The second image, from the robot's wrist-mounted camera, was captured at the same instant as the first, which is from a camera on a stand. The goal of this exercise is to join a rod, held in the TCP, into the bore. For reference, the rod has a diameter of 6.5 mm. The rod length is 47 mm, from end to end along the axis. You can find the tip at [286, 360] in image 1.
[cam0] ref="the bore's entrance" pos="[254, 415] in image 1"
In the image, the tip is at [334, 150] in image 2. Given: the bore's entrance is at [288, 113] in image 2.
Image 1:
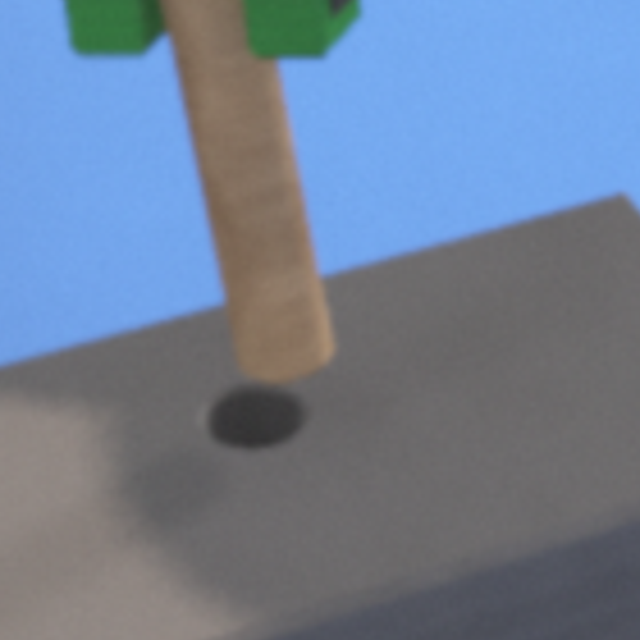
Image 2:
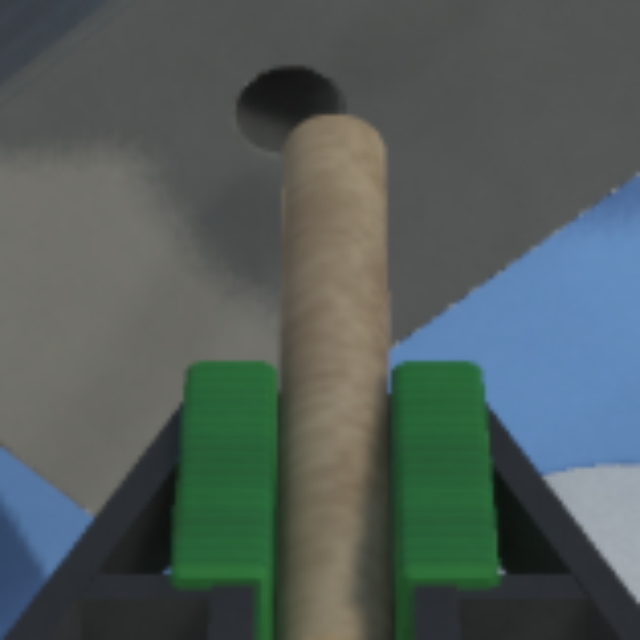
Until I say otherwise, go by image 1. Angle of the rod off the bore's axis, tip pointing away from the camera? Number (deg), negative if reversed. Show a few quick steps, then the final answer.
Tip at [286, 360]
20 mm back along its center line: [235, 105]
If it were straight, that would be at [271, 108]
The difference has a component of 6.9 px away from the camera
At about 8.34 px/mm, that's 6.9 / 8.34 = 0.8 mm
Its tail end leans asin(0.8 / 20) = 2° that way, so its tip points towards the camera
So: -2
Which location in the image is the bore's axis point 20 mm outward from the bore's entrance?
[237, 169]
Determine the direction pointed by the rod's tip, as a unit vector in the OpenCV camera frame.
[0.09, 0.81, 0.58]
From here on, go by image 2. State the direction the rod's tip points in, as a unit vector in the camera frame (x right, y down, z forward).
[0.00, -0.66, 0.75]
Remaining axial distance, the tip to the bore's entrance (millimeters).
4.7 mm
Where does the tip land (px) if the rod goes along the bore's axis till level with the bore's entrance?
[325, 105]
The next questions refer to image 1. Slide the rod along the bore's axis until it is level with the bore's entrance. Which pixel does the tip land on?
[290, 416]
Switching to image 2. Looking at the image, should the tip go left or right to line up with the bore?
left
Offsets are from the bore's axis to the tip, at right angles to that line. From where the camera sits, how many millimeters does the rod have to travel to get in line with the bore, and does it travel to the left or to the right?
2.4 mm, to the left
